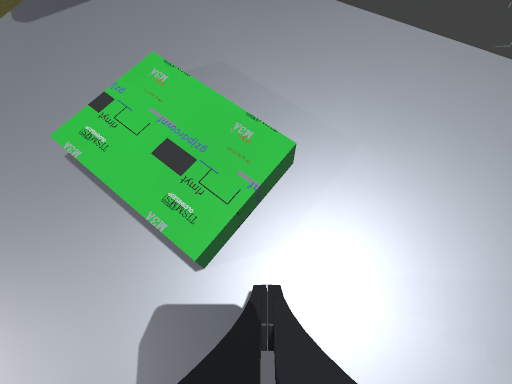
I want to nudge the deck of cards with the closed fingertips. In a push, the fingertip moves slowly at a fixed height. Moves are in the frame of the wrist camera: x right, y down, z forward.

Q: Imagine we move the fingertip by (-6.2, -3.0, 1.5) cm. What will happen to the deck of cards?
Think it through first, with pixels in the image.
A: The push goes from (267, 294) to (123, 214).
In the image, it goes mostly left.
The center of mass is at (176, 150).
The push's line passes below the center of mass.
Pushing left, below the center of mass, turns it clockwise.
Answer: It slides, and turns clockwise by about 35° (seen from above).
